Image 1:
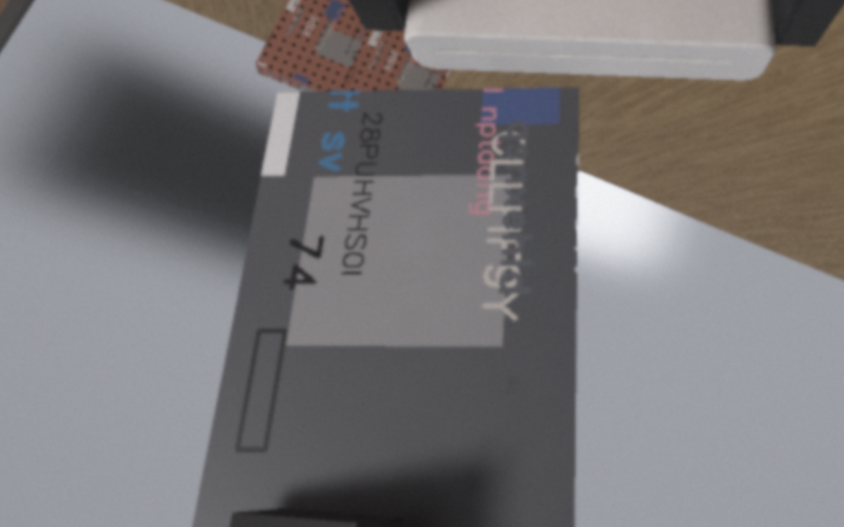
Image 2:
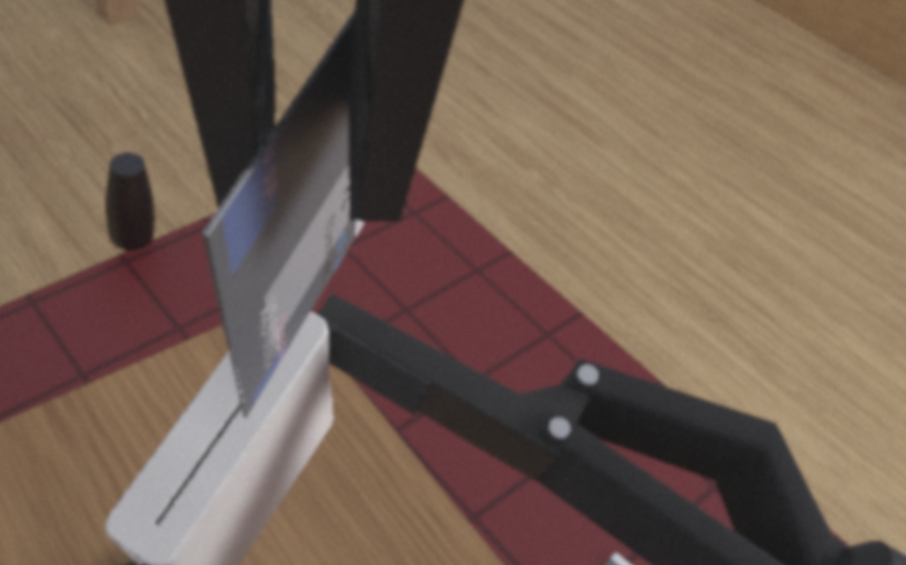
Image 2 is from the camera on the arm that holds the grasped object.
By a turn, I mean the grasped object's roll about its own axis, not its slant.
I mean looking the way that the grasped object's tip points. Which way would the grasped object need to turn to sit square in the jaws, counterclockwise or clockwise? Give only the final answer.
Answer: Counterclockwise

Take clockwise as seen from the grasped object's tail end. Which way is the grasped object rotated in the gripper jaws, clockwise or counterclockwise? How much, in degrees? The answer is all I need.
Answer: Clockwise, 28.3 deg

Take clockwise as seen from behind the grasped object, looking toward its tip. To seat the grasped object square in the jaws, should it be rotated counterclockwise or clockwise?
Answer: Counterclockwise
